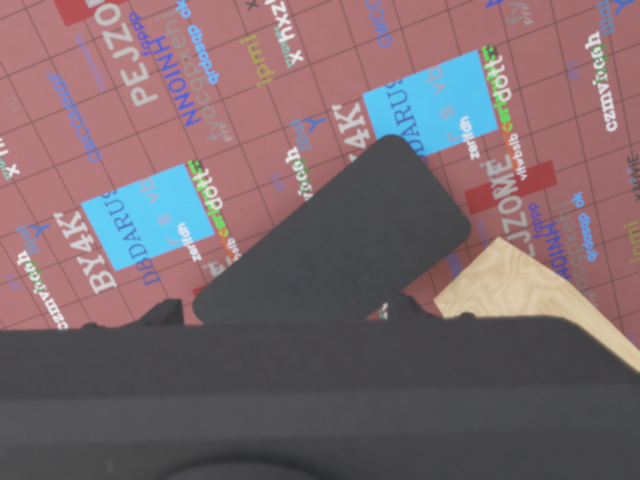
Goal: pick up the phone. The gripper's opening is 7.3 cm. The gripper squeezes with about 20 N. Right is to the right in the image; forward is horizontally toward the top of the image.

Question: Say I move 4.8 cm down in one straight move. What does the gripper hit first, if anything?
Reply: Nothing

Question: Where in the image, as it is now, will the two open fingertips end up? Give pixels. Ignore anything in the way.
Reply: [213, 278] and [371, 274]

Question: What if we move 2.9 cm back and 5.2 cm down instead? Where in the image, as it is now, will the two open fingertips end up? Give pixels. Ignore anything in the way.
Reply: [219, 333] and [368, 328]

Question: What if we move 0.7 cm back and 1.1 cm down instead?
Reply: [194, 328] and [381, 322]

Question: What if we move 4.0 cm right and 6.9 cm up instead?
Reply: [283, 460] and [617, 450]

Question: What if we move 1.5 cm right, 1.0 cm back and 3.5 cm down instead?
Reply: [242, 309] and [407, 304]

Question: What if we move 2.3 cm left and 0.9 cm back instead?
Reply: [124, 347] and [323, 342]

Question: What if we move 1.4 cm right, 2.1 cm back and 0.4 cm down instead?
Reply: [228, 368] and [419, 362]
